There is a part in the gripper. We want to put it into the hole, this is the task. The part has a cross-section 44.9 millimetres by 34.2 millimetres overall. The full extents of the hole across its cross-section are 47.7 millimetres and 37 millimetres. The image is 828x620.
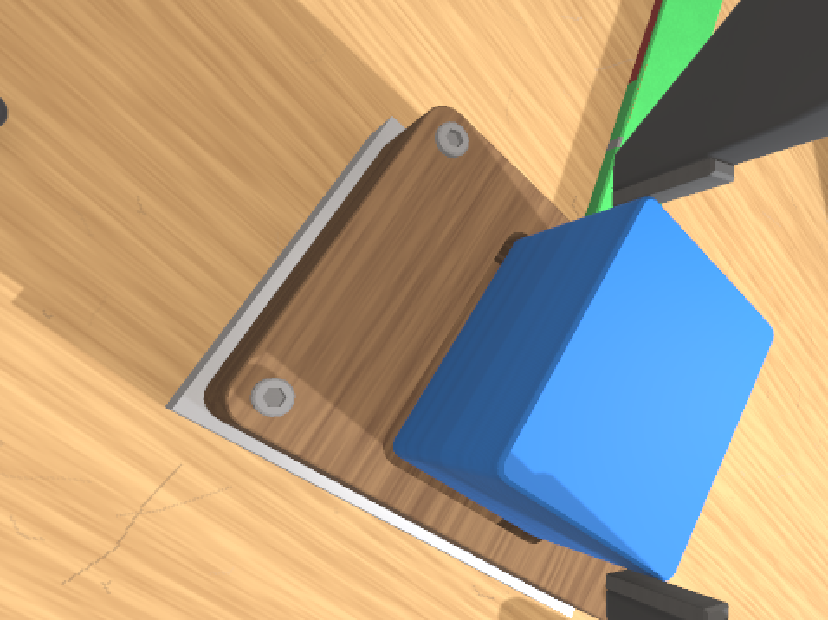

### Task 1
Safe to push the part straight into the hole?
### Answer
Yes. It's lined up and straight, so guide it straight in.

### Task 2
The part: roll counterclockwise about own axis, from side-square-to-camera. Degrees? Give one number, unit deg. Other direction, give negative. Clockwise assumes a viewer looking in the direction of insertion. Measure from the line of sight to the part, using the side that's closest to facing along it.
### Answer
-32

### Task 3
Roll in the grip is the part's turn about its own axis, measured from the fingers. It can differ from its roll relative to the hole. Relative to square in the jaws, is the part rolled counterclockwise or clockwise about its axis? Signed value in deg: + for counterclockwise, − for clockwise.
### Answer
-32
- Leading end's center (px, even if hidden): [529, 388]
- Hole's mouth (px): [528, 389]
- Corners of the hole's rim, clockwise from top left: [516, 223], [644, 340], [540, 549], [374, 453]
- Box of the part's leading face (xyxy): [390, 238, 636, 536]
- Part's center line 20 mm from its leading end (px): [594, 389]

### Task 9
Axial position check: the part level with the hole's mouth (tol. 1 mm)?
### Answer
Yes
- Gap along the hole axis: 0.3 mm
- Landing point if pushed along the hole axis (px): [528, 388]
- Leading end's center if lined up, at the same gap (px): [529, 389]
